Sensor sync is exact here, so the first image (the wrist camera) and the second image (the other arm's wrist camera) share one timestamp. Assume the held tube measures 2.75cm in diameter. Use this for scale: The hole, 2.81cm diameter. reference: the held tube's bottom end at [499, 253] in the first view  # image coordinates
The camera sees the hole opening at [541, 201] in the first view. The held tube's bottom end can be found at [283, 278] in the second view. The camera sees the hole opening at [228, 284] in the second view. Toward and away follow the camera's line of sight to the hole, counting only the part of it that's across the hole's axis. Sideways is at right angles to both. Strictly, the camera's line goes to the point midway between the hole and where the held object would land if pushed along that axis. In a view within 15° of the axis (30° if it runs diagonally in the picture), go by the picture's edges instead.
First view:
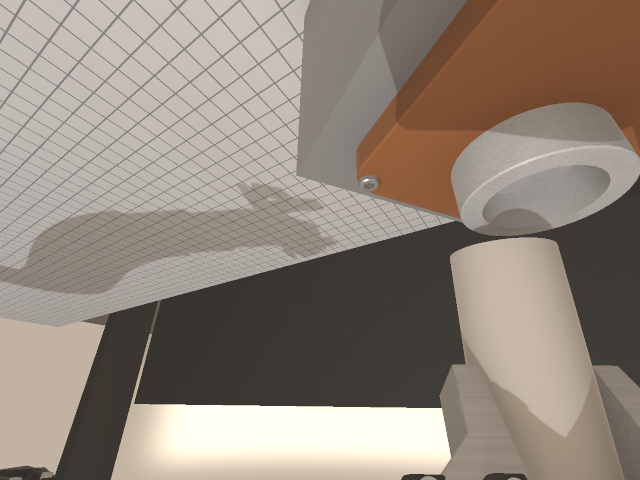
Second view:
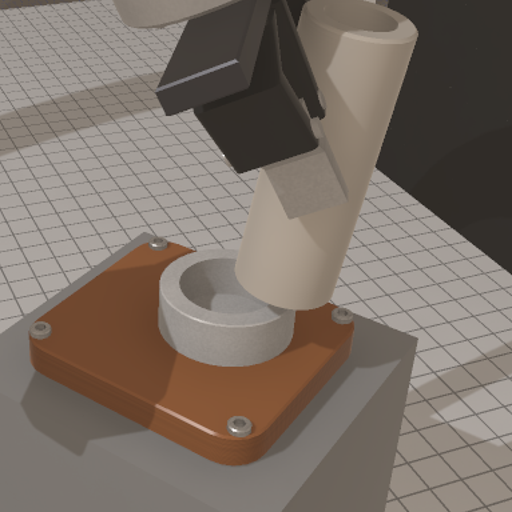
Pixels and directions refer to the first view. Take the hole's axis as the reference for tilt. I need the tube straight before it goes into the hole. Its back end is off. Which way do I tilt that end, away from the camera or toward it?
Toward the camera.
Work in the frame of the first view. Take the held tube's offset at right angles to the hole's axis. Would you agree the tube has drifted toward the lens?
No
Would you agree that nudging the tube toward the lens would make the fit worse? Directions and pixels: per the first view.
No
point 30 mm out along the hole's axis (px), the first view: [589, 314]
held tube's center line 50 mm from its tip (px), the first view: [542, 454]
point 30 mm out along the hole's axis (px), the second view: [235, 193]
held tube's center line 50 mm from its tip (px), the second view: [331, 118]
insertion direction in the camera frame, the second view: [-0.01, 0.87, 0.48]
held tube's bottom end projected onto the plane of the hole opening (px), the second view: [281, 302]
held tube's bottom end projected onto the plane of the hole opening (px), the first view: [492, 230]
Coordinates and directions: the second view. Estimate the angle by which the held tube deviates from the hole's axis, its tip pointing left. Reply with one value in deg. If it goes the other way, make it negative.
+8
